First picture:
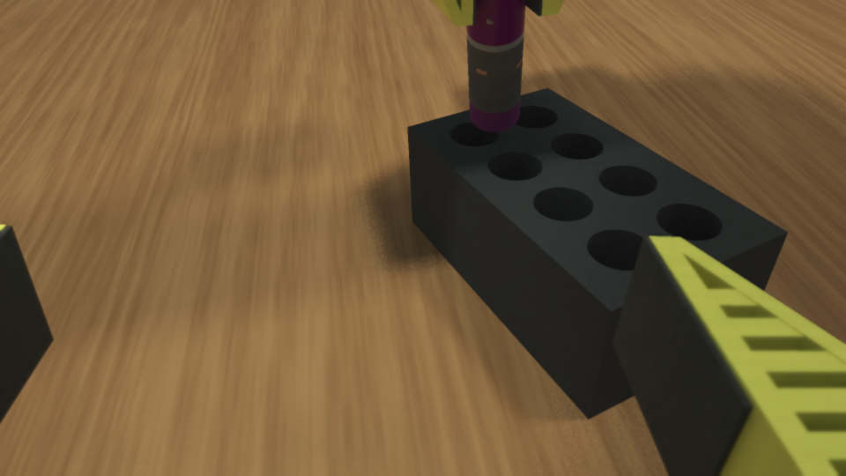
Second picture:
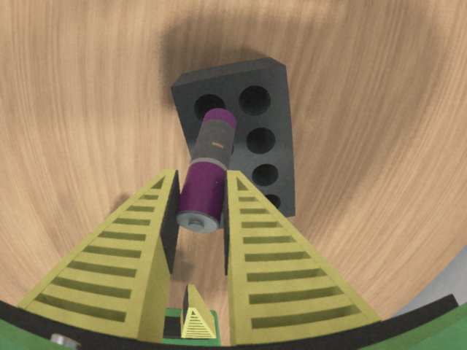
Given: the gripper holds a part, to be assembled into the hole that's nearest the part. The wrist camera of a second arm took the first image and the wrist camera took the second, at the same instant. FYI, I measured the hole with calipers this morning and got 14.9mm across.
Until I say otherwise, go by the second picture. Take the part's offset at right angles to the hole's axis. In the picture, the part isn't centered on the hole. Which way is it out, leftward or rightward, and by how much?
Rightward, 5.0 mm

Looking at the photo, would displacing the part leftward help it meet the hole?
Yes

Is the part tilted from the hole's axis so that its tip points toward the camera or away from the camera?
toward

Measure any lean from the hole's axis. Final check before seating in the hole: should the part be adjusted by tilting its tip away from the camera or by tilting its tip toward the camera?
It should be adjusted by tilting its tip 18° away from the camera.

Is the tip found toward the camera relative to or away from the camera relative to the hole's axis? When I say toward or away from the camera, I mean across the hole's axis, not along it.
away

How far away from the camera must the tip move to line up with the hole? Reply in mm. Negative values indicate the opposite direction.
-2.7

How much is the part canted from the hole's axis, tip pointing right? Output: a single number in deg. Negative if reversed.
7

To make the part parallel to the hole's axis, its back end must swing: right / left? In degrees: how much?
right, 7°
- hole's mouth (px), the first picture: (474, 134)
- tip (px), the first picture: (494, 114)
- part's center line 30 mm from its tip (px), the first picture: (495, 29)
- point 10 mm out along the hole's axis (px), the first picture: (475, 102)
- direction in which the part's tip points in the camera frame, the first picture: [0.09, 0.54, 0.84]
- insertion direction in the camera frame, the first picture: [0.03, 0.78, 0.62]
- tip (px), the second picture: (220, 120)
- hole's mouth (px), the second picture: (209, 109)
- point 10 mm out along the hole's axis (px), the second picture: (208, 116)
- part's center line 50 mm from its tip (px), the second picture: (196, 223)
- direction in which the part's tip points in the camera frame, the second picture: [0.11, -0.78, 0.62]
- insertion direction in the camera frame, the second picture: [-0.04, -0.56, 0.83]
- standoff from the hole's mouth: 7.0 mm
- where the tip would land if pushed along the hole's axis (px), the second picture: (220, 115)
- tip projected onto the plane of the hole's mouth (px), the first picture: (493, 136)

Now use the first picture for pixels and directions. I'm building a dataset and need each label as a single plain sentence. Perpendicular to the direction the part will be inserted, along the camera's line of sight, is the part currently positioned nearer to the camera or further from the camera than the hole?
It is positioned nearer to the camera.
